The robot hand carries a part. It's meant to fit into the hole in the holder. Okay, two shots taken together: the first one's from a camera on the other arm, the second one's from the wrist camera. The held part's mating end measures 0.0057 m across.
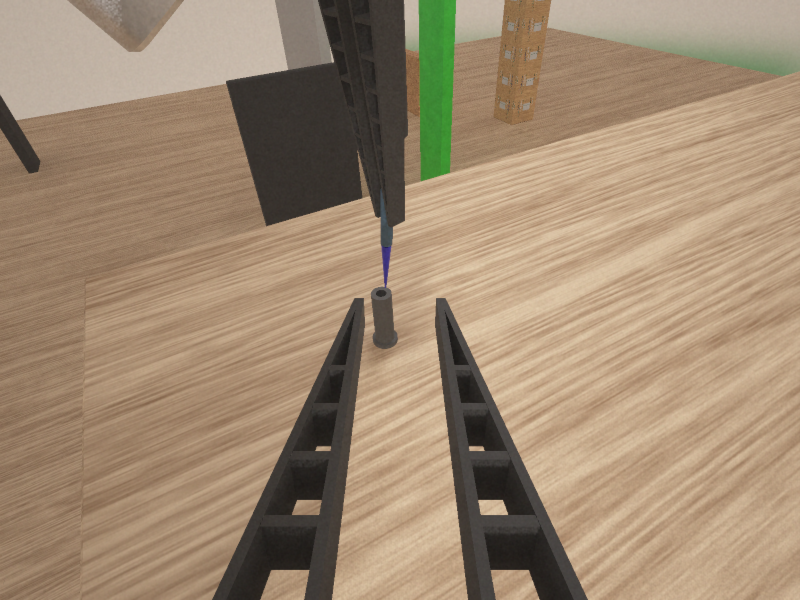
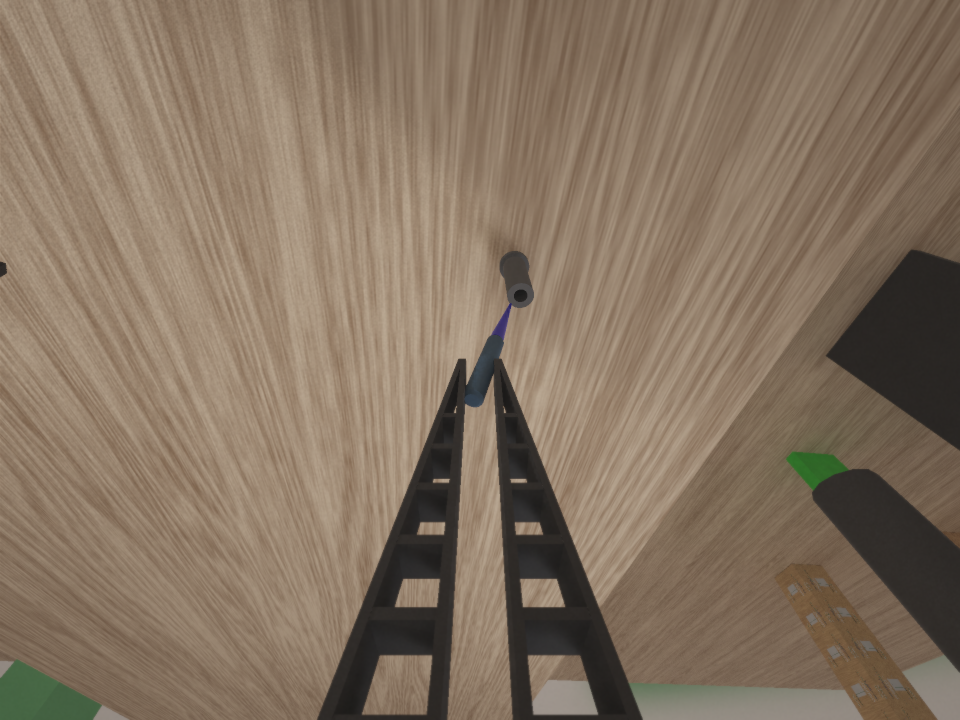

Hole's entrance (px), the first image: (381, 293)
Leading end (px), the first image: (385, 287)
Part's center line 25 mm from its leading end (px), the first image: (386, 259)
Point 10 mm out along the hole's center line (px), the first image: (380, 280)
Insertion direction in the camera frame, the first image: [0.04, 0.75, 0.66]
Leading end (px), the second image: (510, 304)
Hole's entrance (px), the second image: (520, 295)
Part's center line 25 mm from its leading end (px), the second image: (501, 327)
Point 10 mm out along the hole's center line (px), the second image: (522, 305)
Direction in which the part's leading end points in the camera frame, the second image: [0.22, -0.51, 0.83]
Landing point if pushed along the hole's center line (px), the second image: (509, 296)
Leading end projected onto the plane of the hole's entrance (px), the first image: (386, 297)
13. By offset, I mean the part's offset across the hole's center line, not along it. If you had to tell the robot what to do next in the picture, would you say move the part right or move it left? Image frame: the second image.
I'd say move it right.
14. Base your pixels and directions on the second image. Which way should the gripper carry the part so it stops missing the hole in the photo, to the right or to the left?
It should carry it to the right.
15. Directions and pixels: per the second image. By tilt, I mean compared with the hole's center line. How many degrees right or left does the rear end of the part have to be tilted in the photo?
12° right.
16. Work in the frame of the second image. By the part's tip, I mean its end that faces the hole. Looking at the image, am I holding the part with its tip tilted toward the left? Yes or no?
No
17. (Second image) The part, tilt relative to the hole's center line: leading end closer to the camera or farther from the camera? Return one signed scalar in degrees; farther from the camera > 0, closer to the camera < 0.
6
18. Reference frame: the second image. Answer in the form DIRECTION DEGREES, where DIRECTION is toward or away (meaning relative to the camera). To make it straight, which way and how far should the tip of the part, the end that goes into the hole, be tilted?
toward 6
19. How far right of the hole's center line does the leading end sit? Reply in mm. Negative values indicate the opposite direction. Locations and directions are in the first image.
3
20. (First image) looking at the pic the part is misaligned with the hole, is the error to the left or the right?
to the right
